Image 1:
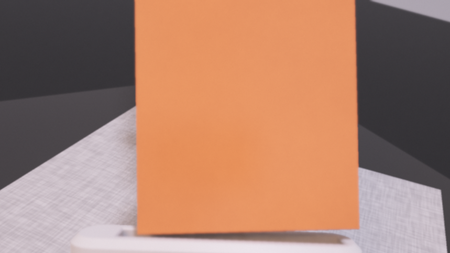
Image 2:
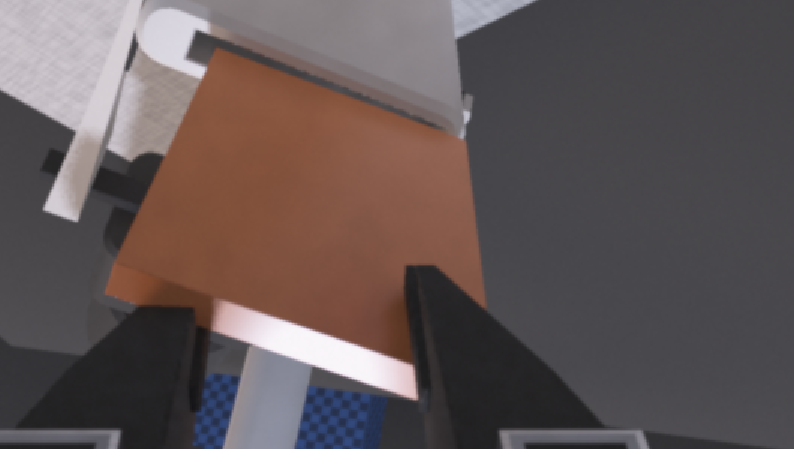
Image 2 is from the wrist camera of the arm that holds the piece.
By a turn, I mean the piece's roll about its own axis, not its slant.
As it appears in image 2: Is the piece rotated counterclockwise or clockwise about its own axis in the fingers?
clockwise
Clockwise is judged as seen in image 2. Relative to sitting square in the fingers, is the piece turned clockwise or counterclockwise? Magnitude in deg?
clockwise, 20°
